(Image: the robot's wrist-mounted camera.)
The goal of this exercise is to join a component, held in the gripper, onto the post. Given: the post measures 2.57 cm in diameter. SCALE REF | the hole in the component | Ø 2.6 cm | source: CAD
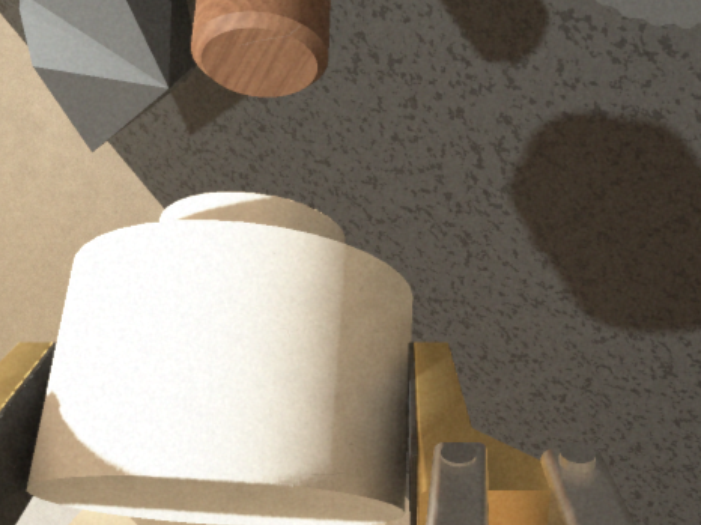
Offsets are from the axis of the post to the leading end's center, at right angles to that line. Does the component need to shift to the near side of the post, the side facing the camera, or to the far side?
near

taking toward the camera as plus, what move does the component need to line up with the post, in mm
+6.4 mm

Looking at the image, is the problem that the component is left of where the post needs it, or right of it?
It's right of it.

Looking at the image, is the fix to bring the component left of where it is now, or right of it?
The fix is to bring it left.

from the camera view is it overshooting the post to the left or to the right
to the right

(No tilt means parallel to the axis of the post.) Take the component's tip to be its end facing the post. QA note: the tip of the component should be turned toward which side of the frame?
Left
